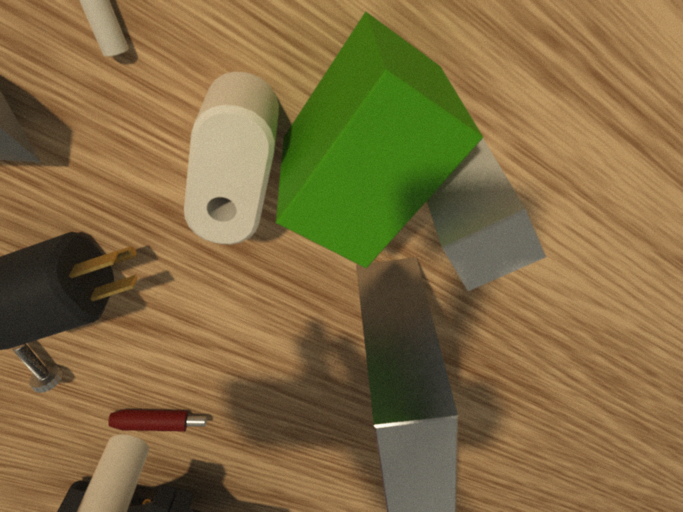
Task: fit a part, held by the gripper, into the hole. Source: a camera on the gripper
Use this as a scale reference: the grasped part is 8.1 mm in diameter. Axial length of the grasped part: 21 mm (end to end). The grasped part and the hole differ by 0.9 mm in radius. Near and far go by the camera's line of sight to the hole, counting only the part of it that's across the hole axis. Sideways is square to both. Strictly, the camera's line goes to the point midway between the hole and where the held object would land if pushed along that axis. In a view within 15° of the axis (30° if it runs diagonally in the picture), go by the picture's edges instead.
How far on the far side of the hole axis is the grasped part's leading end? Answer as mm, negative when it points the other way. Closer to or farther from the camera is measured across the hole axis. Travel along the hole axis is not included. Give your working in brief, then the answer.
Tip at (129, 446), hole at (221, 209)
Gap along the axis ≈ 86.3 mm
Pushed straight in, it lands at (200, 210)
Its miss has a component of 6.9 px away from the camera
Scale that way ≈ 2.48 px/mm
Offset = 6.9 / 2.48 = 2.8 mm
So: 2.8
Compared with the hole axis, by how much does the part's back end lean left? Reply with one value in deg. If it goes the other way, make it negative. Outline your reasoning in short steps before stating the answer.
Tip at (129, 446)
10 mm back along its center line: (109, 494)
If it were straight, that would be at (114, 494)
The difference has a component of 5.0 px left
At about 5.68 px/mm, that's 5.0 / 5.68 = 0.9 mm
Its back end leans asin(0.9 / 10) = 5° that way, so its tip points right
So: 5
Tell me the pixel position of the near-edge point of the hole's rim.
(225, 197)
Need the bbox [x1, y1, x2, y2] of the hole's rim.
[206, 197, 236, 221]
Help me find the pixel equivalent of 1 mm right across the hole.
3.1
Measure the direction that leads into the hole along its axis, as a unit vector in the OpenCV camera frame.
[-0.05, -0.62, 0.78]
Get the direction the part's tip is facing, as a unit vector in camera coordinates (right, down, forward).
[0.04, -0.61, 0.79]
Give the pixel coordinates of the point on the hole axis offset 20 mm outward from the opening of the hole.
(212, 245)
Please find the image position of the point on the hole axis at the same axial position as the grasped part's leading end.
(164, 443)
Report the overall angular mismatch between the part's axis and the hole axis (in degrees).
5
